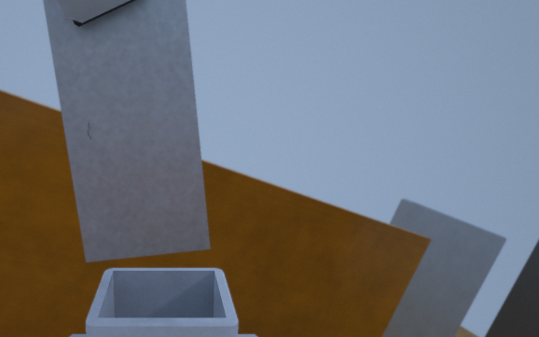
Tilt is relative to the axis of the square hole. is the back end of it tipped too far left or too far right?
left
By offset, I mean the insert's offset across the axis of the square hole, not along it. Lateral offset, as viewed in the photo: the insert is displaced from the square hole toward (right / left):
Left
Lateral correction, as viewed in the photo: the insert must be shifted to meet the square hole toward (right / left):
Right
